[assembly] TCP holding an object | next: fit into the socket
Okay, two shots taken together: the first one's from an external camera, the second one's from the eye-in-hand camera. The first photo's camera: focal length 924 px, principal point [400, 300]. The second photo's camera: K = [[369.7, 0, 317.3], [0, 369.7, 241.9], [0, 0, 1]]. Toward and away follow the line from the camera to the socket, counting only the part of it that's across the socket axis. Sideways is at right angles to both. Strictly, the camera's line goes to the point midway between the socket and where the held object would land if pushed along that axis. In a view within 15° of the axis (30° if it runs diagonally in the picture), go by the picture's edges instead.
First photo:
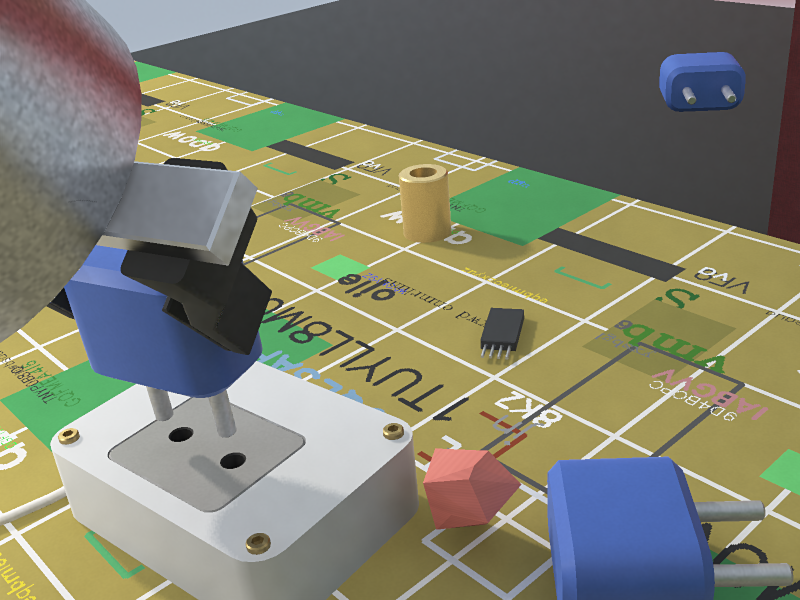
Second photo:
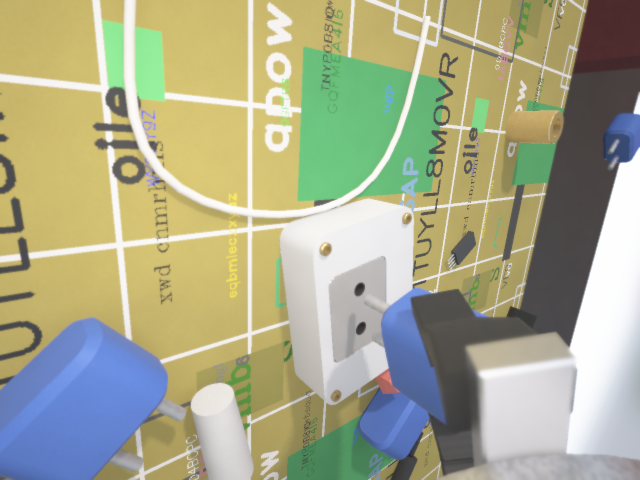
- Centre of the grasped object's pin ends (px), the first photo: [195, 424]
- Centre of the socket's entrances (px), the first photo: [206, 447]
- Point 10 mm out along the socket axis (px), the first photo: [198, 413]
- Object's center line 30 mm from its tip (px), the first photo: [165, 316]
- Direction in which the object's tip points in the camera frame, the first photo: [0.12, 0.86, 0.49]
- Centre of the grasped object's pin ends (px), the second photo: [371, 318]
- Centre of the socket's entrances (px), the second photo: [360, 309]
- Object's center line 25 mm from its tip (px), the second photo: [421, 346]
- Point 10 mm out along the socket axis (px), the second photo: [378, 318]
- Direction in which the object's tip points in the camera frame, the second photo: [-0.59, -0.24, 0.77]
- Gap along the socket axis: 7.6 mm
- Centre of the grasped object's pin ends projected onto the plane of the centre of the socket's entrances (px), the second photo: [357, 310]
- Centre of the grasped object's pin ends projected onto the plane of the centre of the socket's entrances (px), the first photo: [201, 450]
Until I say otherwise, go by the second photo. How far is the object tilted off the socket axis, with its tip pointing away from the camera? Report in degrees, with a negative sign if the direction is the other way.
2
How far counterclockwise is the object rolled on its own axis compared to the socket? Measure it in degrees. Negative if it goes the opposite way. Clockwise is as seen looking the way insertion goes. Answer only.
11
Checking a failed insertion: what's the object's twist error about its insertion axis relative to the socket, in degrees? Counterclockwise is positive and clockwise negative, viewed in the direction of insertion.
11°
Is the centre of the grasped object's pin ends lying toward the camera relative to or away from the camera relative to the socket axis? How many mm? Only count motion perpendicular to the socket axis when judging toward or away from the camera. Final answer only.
Toward, 1.1 mm
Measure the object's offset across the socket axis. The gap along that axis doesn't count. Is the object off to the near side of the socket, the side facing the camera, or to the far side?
near
